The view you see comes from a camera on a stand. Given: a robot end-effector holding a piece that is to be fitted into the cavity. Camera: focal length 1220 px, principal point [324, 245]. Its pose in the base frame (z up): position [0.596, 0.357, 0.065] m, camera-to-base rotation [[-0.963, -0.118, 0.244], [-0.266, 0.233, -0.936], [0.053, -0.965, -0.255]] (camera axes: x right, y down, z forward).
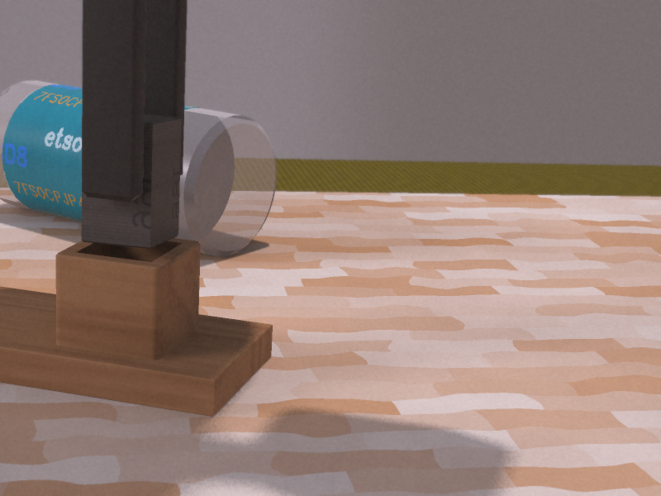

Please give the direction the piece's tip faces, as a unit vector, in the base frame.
[-0.02, 0.06, -1.00]
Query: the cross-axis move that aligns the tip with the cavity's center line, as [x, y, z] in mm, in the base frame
[0.1, 0.0, 0.0]
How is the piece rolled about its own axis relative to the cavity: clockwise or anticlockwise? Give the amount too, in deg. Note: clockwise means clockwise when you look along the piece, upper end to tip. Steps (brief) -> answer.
Across its tip, its midline runs from [97, 235] to [164, 242]
Matched to the cavity, that would run from [97, 235] to [164, 242]
So it's rolled about 0°
=> 0°
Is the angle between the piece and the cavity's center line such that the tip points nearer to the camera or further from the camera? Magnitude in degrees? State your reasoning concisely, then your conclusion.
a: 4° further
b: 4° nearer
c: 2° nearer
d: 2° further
If it were straight, the piece would be seen about 75° from end-on
It's seen about 79° from end-on
Its upper end leans 79 - 75 = 4° further from the camera, so its tip points nearer to the camera
=> b
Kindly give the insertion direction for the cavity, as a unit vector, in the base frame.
[0.00, 0.00, -1.00]
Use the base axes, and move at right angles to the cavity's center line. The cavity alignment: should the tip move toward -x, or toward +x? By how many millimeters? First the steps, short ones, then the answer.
Move to the right ≈ -0.1 mm, along [-0.91, -0.41, 0.00]
Move further from the camera ≈ 0.1 mm, along [0.41, -0.91, 0.00]
x: -0.1 × -0.91 + 0.1 × 0.41 = 0.1 mm
=> 0.1 mm +x
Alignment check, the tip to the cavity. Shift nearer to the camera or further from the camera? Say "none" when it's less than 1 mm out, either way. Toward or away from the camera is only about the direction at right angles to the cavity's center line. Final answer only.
none
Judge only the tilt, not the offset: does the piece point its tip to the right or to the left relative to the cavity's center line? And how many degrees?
0°
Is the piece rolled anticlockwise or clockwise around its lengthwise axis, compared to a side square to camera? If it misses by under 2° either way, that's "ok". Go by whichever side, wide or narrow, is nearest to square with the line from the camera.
clockwise
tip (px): [130, 239]
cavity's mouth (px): [130, 247]
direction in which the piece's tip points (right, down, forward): [-0.05, 0.98, 0.20]
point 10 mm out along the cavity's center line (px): [130, 199]
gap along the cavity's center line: 1.8 mm
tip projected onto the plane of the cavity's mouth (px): [130, 247]
